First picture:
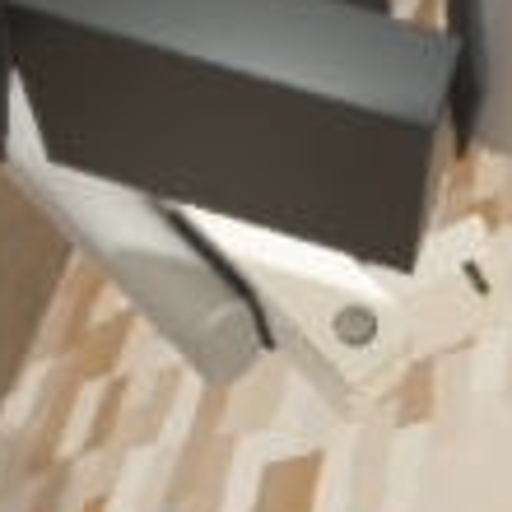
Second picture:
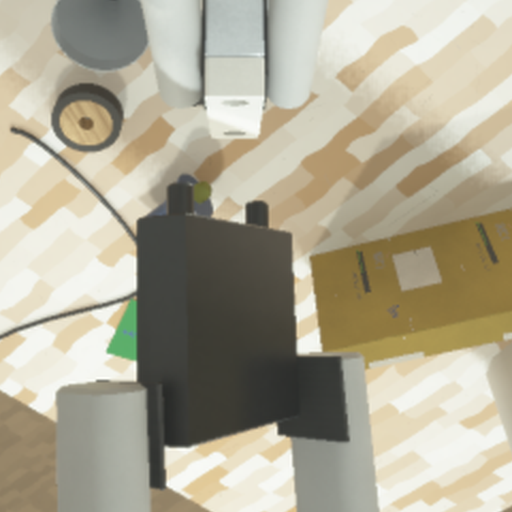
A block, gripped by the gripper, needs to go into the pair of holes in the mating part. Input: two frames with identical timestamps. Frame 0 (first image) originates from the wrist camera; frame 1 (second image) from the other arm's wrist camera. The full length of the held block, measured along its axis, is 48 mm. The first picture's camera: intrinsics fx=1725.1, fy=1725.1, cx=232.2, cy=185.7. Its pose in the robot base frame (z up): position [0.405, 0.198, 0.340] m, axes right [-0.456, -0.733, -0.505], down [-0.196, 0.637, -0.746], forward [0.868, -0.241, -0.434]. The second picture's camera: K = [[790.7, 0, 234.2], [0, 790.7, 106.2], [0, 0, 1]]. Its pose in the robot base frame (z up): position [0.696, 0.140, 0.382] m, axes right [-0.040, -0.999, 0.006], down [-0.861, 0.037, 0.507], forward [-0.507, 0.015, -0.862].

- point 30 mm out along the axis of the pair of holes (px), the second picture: [234, 256]
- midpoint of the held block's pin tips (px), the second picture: [221, 193]
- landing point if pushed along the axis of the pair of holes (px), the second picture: [221, 118]
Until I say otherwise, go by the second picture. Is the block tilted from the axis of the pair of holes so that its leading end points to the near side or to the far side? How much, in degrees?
far side, 2°
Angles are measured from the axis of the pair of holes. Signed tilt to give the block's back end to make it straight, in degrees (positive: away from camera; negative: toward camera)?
+2°
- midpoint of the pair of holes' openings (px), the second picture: [234, 119]
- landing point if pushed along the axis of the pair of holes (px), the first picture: [248, 243]
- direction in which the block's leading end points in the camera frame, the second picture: [-0.03, -0.97, 0.26]
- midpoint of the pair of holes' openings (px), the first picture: [272, 238]
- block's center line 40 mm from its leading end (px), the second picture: [226, 389]
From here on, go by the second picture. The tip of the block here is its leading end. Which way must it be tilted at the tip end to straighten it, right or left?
right
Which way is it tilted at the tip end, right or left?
left
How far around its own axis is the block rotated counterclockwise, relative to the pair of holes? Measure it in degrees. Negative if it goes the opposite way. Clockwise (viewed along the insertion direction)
29
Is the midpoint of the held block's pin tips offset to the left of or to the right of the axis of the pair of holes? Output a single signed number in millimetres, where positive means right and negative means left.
-2.9
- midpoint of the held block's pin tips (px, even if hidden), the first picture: [244, 201]
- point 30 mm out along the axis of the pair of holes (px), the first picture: [267, 157]
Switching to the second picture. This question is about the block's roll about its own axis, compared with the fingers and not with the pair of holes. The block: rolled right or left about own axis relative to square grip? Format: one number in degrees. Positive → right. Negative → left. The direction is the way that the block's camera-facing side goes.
20
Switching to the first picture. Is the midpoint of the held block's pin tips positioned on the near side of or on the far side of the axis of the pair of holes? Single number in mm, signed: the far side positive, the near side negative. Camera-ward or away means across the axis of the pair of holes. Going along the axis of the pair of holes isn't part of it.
-0.5
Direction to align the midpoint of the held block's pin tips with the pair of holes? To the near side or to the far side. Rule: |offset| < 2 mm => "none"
none
